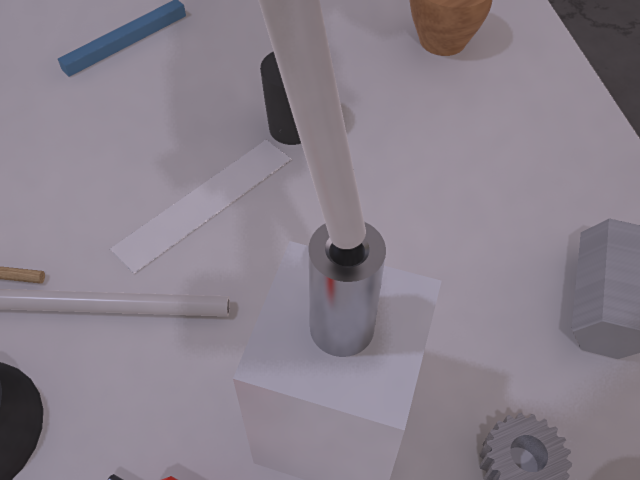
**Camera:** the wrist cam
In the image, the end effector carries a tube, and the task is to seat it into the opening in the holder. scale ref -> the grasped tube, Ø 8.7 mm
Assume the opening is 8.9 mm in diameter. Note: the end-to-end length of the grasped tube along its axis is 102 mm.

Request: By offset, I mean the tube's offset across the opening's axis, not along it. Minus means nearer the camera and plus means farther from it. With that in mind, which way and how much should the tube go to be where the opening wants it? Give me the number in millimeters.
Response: +0.8 mm
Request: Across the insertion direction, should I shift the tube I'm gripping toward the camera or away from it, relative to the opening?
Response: I should shift it away from the camera.
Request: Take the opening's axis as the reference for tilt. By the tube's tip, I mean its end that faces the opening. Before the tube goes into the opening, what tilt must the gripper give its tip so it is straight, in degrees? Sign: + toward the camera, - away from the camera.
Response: +7°
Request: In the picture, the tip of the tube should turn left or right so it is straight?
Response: left
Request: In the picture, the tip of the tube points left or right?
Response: right
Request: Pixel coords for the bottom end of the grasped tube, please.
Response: (347, 232)
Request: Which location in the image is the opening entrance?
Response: (347, 248)
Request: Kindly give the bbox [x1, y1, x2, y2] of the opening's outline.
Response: [329, 234, 365, 264]
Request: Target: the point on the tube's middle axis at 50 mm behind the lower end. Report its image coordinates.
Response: (312, 90)
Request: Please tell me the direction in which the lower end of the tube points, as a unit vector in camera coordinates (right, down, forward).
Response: [0.16, 0.48, 0.86]
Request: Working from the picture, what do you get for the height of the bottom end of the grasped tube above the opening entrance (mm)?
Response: 7.9 mm
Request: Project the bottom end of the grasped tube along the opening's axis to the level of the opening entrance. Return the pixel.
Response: (346, 251)
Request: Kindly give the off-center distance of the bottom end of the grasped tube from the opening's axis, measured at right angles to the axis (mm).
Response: 0.8 mm
